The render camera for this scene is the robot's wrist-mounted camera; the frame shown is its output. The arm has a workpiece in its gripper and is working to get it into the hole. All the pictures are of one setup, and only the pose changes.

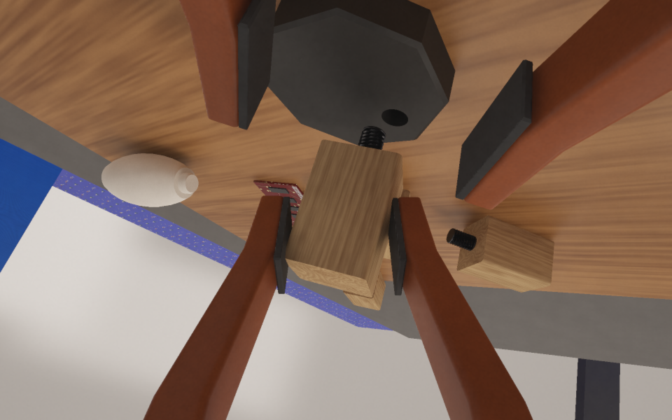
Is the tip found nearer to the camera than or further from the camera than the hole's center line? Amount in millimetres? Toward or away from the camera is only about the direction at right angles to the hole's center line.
0.5 mm further
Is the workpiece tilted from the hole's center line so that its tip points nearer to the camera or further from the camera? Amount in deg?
3° nearer

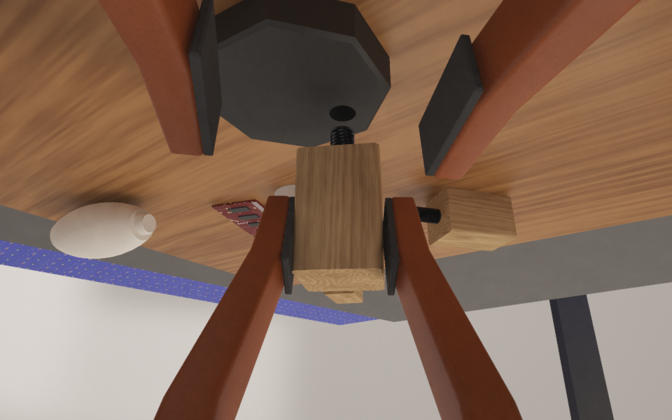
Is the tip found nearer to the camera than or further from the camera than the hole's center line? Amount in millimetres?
0.0 mm
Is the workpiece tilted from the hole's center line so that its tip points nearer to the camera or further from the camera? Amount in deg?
0°

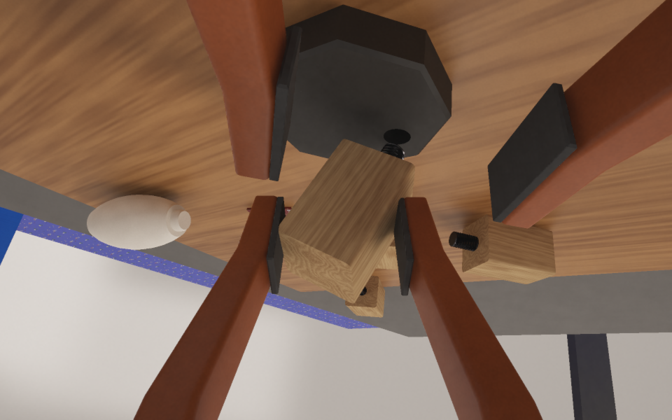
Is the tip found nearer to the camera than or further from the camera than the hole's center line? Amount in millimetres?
4.8 mm further
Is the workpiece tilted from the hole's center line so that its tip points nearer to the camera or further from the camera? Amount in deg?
11° further

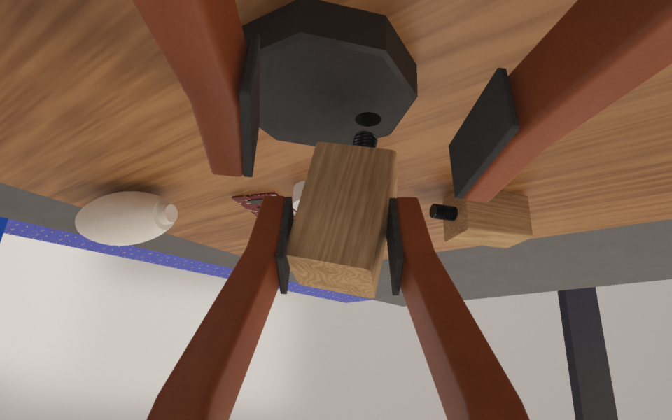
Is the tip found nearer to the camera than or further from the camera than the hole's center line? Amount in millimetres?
1.3 mm nearer
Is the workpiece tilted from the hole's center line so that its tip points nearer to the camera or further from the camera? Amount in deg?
7° further

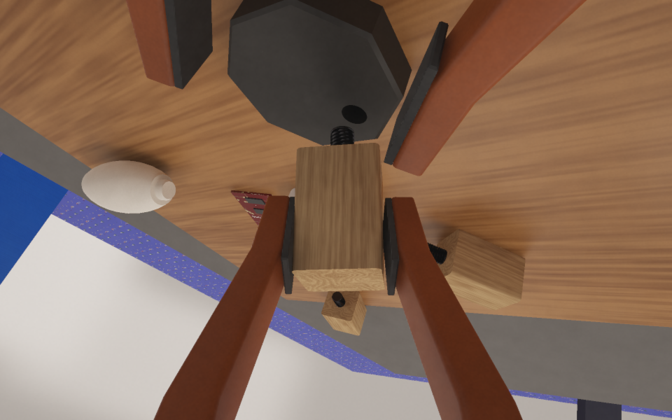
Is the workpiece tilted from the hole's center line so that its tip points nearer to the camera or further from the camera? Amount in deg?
2° nearer

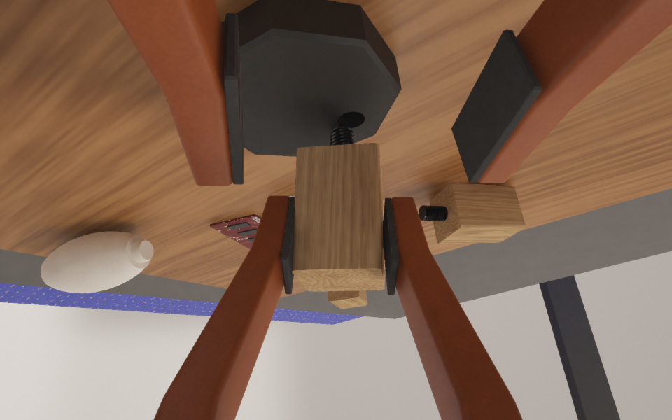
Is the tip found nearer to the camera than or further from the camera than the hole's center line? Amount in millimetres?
5.3 mm further
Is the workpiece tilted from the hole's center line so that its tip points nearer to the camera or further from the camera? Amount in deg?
1° further

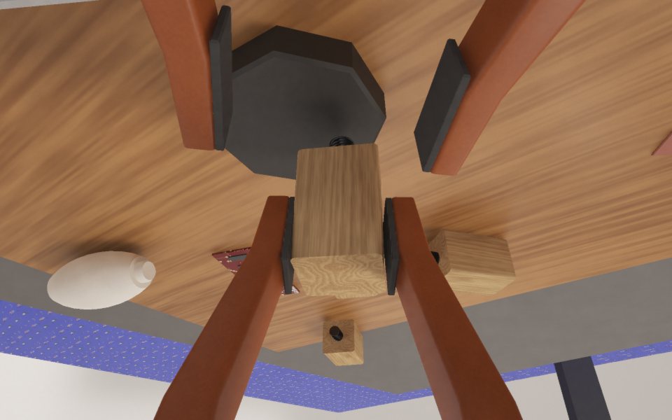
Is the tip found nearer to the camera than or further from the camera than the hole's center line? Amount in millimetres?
7.1 mm nearer
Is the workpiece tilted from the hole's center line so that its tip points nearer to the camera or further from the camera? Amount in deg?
1° further

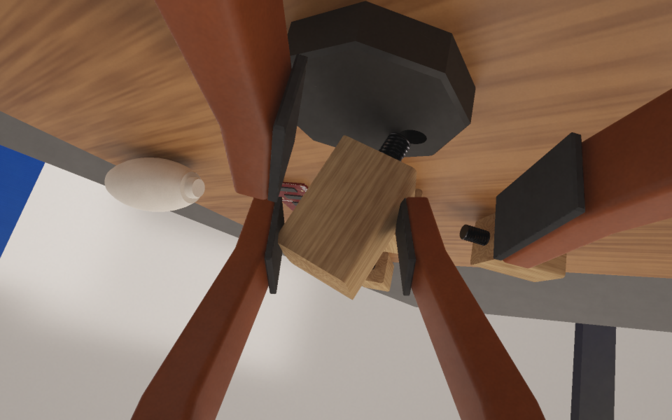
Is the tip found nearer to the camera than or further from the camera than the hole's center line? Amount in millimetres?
0.9 mm further
